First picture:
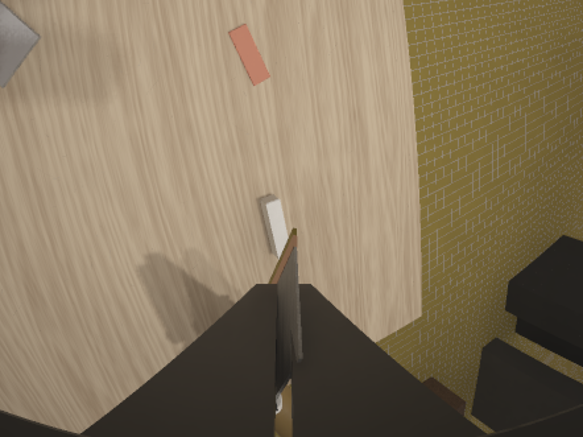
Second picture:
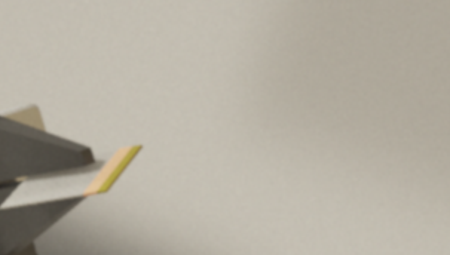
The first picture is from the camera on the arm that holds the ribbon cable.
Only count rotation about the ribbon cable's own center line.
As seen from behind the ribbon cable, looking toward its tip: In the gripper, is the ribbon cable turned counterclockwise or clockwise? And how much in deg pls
20 degrees clockwise
